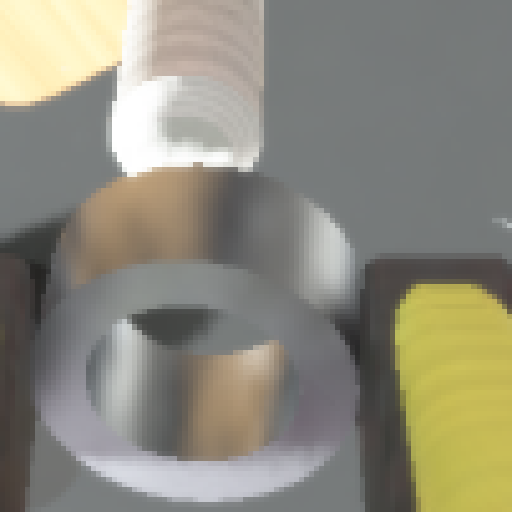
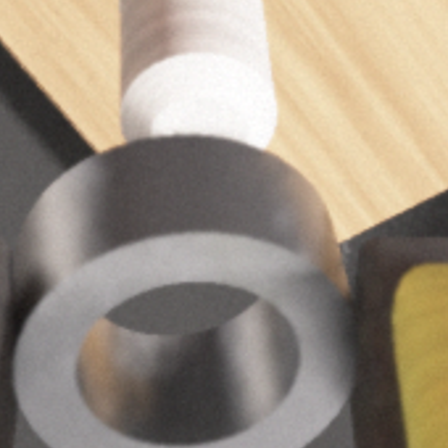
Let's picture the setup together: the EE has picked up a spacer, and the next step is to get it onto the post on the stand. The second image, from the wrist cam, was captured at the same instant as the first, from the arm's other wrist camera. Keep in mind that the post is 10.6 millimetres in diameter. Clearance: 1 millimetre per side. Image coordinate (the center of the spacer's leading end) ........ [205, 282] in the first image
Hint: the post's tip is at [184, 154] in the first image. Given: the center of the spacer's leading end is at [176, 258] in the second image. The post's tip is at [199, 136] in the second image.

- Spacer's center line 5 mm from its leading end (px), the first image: [198, 339]
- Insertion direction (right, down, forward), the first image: [0.03, -0.50, 0.86]
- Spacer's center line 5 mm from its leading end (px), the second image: [183, 317]
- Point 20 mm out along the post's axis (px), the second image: [214, 358]
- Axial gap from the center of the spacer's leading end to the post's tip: 12.2 mm
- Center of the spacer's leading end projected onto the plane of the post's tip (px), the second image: [170, 131]
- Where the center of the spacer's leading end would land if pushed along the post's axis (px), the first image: [212, 160]

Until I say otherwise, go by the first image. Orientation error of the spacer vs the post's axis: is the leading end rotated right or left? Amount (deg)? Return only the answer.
Right, 3°

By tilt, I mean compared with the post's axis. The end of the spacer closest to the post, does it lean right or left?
It leans right.
